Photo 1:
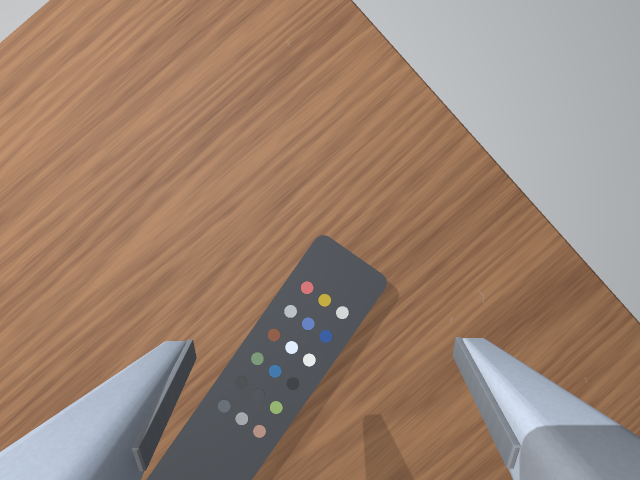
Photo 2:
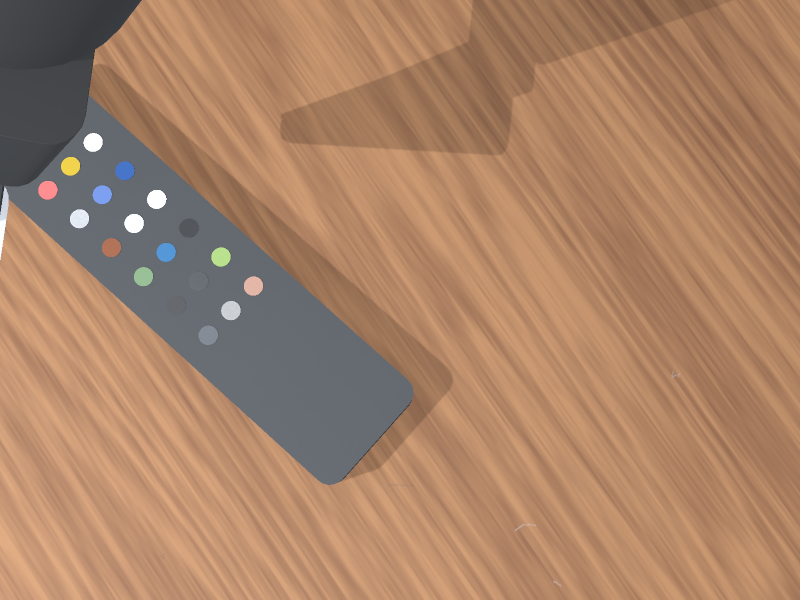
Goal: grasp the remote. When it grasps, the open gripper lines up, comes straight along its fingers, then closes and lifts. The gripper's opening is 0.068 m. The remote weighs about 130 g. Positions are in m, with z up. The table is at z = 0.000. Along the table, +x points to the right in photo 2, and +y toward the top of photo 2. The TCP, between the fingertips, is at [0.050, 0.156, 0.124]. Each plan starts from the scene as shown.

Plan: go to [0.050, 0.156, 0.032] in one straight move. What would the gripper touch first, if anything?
Nothing

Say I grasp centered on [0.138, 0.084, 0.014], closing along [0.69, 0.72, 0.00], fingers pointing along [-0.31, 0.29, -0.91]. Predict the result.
It's held firmly, and lifts cleanly.

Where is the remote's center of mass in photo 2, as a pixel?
[194, 278]
